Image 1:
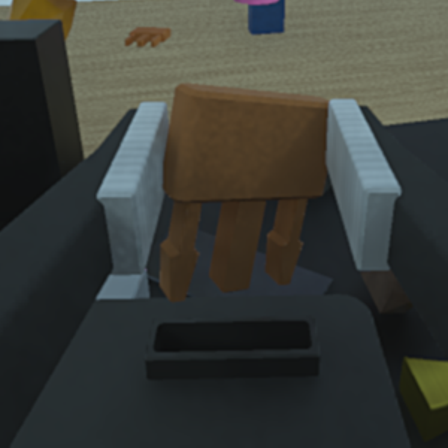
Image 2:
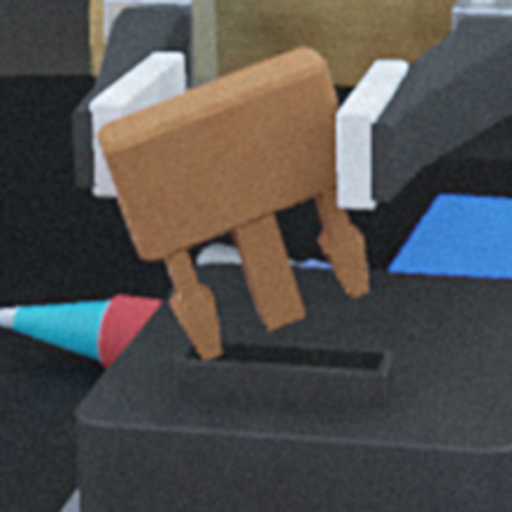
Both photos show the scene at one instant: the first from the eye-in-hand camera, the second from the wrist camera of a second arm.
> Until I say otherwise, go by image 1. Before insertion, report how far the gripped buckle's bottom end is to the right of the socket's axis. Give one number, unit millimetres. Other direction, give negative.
-0.6
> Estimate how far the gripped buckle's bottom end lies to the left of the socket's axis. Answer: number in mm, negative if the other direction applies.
0.6
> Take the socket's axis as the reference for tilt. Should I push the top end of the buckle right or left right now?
Left
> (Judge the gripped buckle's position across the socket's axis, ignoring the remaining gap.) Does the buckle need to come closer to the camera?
Yes.
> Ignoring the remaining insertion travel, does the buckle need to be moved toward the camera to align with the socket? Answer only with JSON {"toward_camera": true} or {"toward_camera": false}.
{"toward_camera": true}
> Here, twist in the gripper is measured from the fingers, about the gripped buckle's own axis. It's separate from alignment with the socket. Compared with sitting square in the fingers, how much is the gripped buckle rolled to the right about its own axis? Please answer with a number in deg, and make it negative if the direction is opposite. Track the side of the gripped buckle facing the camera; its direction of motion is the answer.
30
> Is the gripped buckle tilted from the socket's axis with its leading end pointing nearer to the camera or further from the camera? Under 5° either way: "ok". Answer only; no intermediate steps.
Nearer
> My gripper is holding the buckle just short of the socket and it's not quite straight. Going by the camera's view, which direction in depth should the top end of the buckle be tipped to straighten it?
Toward the camera
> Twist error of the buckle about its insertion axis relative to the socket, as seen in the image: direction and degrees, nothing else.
counterclockwise 29°
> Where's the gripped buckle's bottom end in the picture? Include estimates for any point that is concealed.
[228, 284]
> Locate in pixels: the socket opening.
[232, 335]
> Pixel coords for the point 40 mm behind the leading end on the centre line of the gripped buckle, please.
[263, 97]
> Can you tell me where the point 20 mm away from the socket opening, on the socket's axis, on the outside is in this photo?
[230, 258]
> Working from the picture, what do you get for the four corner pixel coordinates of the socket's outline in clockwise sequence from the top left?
[157, 322], [308, 319], [313, 349], [151, 352]
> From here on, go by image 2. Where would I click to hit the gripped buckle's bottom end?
[282, 316]
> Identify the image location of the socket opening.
[284, 355]
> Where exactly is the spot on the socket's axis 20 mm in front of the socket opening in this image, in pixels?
[282, 237]
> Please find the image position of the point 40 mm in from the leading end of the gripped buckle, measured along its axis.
[211, 97]
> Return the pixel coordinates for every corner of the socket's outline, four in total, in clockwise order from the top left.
[195, 340], [386, 352], [378, 370], [182, 358]
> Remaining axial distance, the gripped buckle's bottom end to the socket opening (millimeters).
8.8 mm
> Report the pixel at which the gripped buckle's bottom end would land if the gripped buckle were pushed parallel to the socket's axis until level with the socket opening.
[283, 368]
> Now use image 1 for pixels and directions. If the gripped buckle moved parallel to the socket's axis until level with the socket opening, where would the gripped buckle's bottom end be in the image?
[229, 315]
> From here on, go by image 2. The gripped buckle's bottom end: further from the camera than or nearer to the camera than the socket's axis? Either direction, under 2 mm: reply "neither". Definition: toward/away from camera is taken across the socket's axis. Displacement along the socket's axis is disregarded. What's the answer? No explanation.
Nearer
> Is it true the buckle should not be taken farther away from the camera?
No
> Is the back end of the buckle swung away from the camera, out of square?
No
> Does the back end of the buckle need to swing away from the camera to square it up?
Yes
